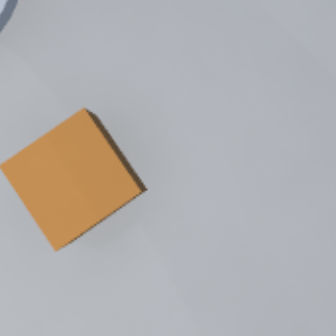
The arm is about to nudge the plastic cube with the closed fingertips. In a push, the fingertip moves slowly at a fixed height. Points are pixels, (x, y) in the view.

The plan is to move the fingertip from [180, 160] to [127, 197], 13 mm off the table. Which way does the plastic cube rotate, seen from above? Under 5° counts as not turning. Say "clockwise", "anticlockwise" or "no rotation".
clockwise
